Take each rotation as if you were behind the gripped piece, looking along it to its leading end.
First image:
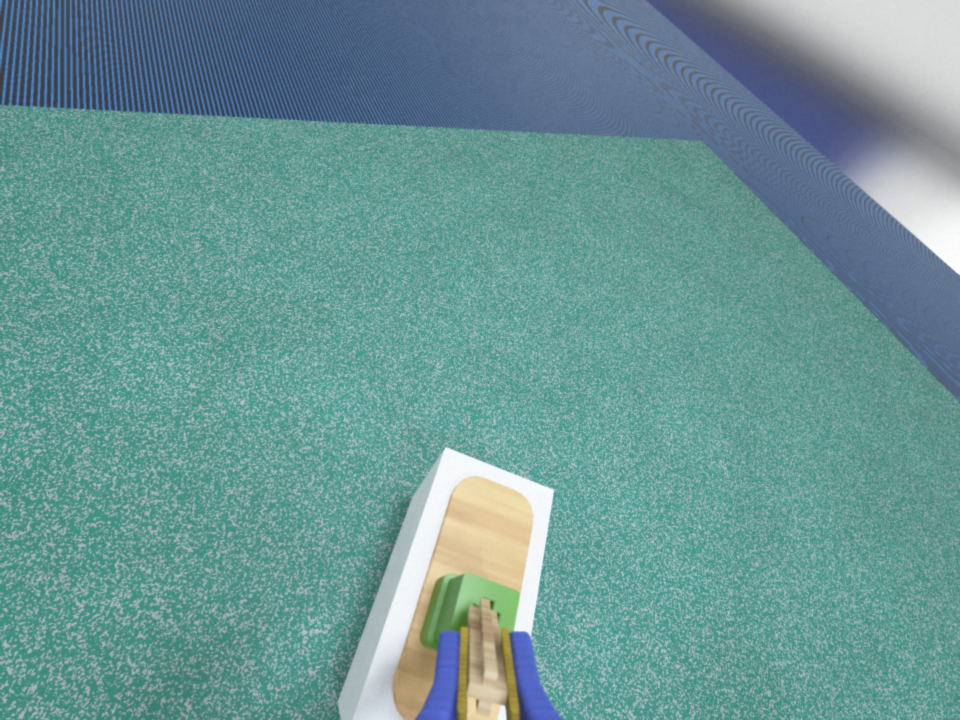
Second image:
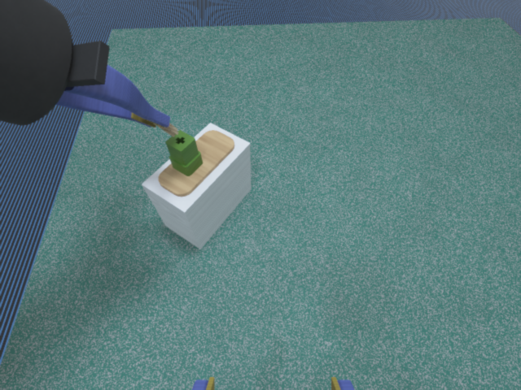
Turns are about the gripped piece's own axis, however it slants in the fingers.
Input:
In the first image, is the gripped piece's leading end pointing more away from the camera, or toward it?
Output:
away

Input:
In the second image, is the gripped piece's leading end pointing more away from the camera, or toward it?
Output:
away

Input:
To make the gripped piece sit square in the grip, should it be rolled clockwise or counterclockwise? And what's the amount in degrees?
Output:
13 deg counterclockwise
